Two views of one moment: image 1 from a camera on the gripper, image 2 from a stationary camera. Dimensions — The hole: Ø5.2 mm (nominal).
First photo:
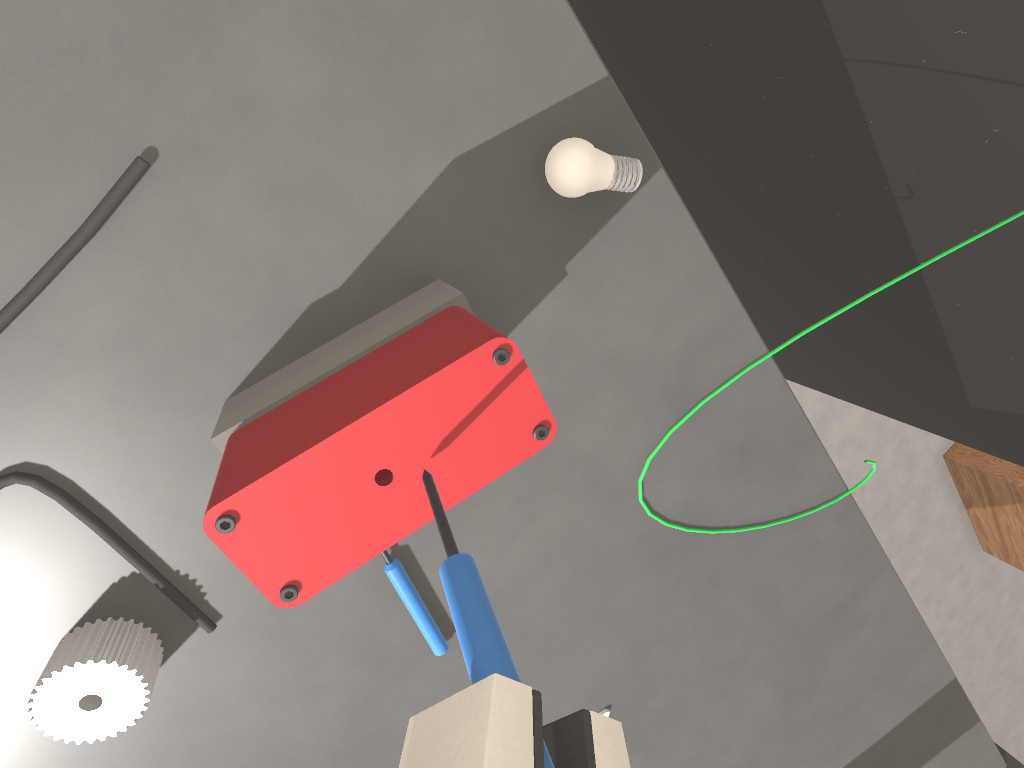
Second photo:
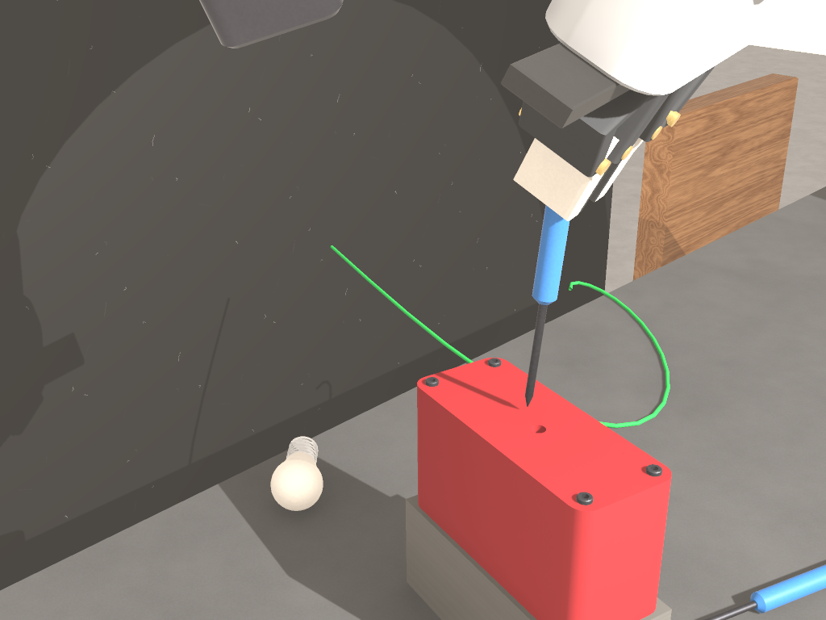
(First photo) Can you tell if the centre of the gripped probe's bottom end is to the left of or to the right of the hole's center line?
Right
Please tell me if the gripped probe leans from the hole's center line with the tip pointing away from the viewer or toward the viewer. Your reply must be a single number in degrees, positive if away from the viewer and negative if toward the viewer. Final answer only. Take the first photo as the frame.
-5
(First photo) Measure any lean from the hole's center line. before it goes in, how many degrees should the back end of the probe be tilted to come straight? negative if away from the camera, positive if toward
+5°
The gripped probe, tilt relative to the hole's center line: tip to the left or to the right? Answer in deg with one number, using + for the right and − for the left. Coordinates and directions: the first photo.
3
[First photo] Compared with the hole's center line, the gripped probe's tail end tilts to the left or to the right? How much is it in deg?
3° left
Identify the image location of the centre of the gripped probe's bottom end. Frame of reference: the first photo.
[424, 469]
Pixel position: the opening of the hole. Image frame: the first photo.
[384, 477]
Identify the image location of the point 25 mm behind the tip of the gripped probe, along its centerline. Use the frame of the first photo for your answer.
[442, 524]
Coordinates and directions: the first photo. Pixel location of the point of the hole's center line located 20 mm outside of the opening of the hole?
[395, 514]
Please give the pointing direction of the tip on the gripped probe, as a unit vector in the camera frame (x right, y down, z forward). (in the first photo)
[-0.31, -0.38, 0.87]
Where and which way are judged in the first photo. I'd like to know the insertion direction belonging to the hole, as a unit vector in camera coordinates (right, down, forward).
[-0.34, -0.29, 0.90]
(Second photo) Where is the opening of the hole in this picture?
[538, 429]
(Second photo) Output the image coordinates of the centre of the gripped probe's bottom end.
[527, 406]
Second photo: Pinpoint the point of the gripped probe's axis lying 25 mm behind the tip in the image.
[537, 340]
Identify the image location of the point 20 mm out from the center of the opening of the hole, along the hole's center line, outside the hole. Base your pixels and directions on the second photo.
[540, 375]
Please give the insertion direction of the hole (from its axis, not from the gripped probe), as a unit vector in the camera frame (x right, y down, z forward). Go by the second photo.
[0.01, 0.91, 0.42]
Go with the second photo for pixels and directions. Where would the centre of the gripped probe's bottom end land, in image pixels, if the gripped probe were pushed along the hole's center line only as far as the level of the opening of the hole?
[527, 412]
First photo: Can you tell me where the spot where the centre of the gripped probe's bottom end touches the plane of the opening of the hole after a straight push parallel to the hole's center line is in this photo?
[422, 466]
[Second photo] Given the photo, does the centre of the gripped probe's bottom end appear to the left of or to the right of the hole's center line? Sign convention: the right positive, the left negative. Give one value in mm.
-3.9
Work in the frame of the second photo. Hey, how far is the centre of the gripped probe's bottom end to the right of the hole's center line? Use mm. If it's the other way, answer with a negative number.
-3.9
